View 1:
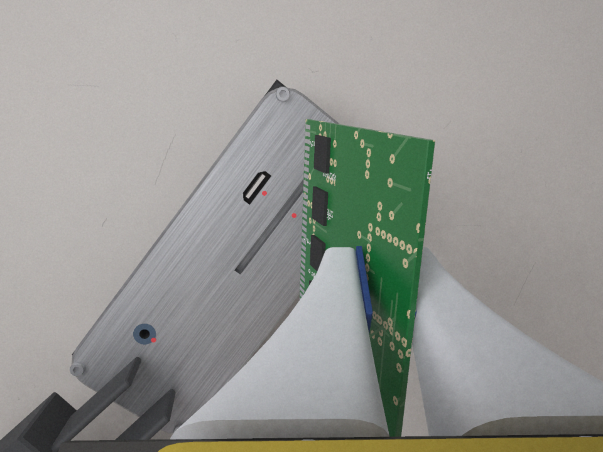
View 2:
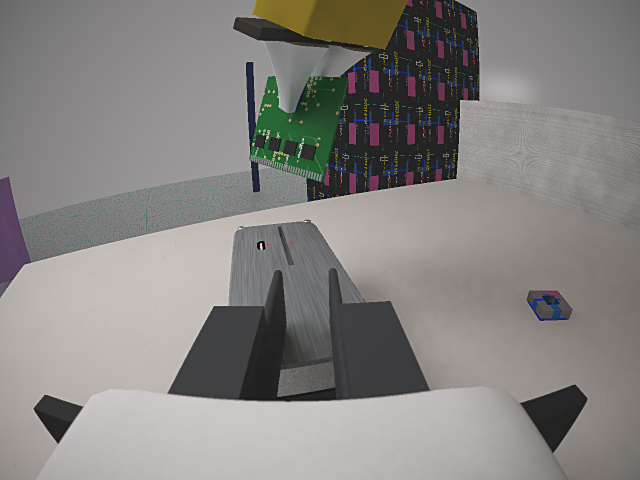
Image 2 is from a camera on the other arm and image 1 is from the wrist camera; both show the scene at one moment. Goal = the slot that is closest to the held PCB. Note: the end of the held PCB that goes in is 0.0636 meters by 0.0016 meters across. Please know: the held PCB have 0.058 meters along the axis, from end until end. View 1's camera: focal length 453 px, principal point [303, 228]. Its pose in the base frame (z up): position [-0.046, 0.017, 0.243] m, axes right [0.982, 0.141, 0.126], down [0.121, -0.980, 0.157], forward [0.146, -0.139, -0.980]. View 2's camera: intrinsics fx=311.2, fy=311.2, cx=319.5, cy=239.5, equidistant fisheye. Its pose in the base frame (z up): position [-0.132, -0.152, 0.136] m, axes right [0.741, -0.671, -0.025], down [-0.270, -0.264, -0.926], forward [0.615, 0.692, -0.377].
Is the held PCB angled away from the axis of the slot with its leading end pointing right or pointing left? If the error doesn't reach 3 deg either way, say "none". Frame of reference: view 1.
left
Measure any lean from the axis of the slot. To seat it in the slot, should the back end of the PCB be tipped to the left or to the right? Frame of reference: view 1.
left
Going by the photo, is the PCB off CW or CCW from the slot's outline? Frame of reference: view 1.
It's off 38° CCW.
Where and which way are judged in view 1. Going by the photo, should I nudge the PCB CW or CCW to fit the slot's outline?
Nudge it 38° CW.
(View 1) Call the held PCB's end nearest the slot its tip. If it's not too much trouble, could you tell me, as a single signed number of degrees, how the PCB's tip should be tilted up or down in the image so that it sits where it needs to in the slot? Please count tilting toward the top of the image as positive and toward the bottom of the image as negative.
-8°
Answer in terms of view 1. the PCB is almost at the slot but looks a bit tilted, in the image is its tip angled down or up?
its tip is angled up.
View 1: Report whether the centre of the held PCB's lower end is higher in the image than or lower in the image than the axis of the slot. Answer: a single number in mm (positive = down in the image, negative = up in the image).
0
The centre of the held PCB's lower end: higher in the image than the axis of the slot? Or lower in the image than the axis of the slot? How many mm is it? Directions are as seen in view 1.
0 mm
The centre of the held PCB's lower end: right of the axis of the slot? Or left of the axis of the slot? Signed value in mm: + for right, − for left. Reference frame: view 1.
2
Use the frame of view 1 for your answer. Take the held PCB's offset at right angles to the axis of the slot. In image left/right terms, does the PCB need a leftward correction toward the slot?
Yes
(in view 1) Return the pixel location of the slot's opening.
[285, 209]
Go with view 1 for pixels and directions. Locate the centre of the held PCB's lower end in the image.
[304, 226]
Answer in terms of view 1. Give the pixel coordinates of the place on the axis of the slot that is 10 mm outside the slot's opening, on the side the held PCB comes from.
[287, 212]
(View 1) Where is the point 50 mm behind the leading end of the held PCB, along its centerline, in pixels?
[390, 291]
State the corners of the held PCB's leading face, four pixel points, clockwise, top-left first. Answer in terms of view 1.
[305, 123], [310, 123], [303, 316], [298, 317]
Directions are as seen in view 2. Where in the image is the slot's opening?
[284, 242]
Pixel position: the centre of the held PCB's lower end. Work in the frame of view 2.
[281, 170]
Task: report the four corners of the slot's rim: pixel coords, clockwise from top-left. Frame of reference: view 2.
[277, 226], [281, 226], [294, 264], [288, 265]
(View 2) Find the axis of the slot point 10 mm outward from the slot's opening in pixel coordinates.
[283, 228]
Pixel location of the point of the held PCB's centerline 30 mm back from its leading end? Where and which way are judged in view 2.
[293, 121]
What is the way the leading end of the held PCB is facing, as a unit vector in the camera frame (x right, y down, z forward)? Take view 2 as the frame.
[-0.23, 0.93, 0.27]
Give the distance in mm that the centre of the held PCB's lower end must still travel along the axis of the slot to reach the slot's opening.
46 mm
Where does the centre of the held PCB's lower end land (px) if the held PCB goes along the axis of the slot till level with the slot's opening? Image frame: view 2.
[286, 242]
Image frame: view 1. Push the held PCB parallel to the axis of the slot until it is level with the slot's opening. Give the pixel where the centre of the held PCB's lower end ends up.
[289, 208]
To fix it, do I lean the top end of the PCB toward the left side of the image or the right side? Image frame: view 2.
Left side
